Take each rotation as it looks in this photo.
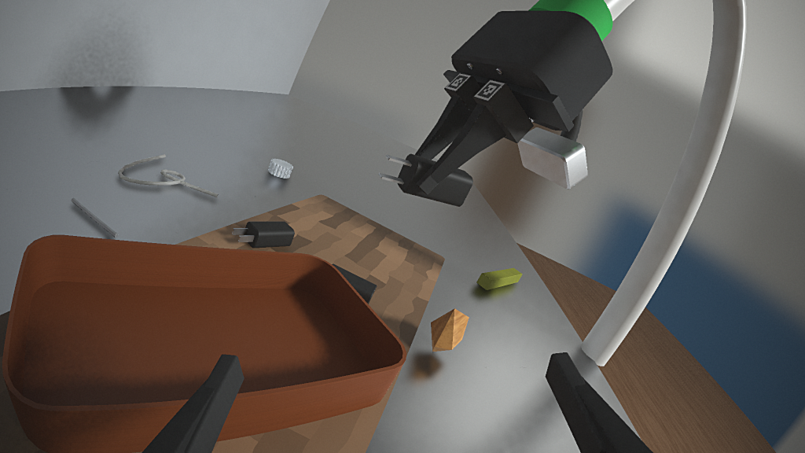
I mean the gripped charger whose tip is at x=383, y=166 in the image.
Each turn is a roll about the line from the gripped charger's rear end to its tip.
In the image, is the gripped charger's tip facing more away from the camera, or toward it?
Toward
